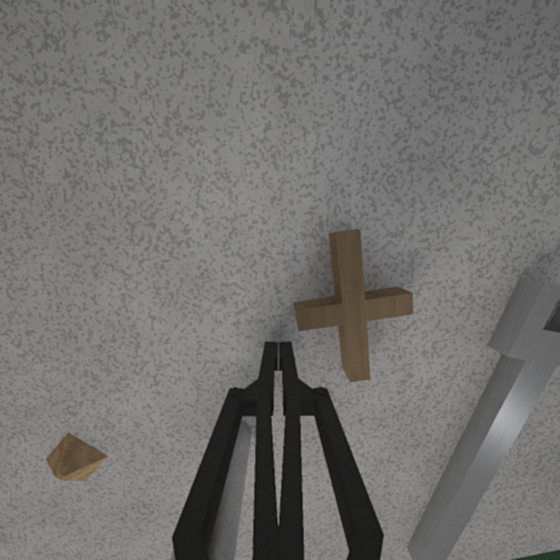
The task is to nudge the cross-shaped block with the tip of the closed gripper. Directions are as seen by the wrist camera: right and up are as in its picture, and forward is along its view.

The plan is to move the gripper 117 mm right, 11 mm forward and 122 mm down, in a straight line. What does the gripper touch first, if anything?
Nothing
